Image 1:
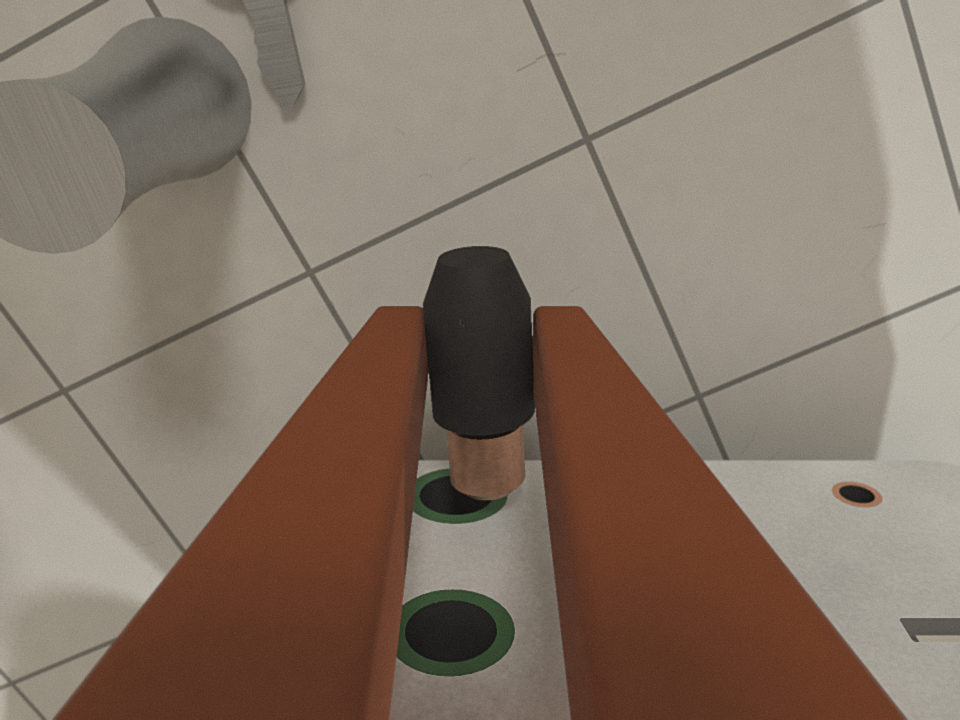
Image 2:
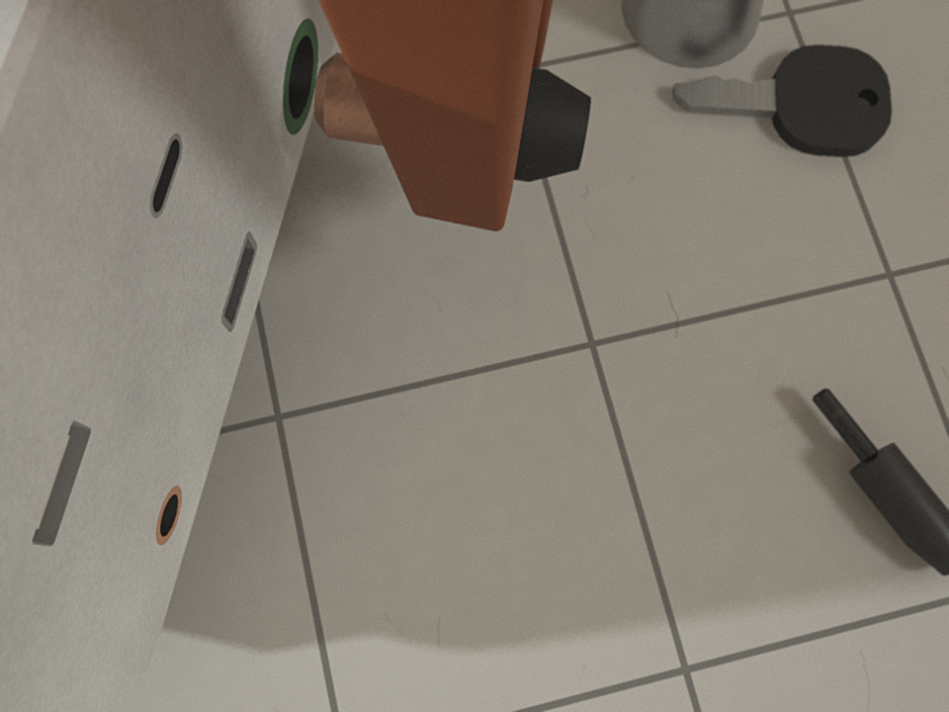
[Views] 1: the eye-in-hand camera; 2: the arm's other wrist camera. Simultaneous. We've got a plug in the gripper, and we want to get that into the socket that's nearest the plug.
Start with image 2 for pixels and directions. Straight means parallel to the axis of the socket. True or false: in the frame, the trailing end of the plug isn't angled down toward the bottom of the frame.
True

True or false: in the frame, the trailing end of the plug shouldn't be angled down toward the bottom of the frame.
False

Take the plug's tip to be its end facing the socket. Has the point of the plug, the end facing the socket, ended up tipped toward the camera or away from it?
Toward the camera

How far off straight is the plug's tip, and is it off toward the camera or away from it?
2°, toward the camera

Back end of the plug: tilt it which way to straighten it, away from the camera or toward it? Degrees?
Toward the camera, 2°

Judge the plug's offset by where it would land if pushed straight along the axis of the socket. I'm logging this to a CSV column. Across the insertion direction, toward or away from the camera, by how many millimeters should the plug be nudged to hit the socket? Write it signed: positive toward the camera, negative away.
-8

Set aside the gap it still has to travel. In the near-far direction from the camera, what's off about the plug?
It's too near the camera.

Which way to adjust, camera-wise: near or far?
Far.

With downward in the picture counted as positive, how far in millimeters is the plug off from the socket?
+2 mm

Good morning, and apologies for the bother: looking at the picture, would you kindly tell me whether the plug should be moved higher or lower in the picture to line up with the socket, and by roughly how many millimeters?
Higher, by 2 mm

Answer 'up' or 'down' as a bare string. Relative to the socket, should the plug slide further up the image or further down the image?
up
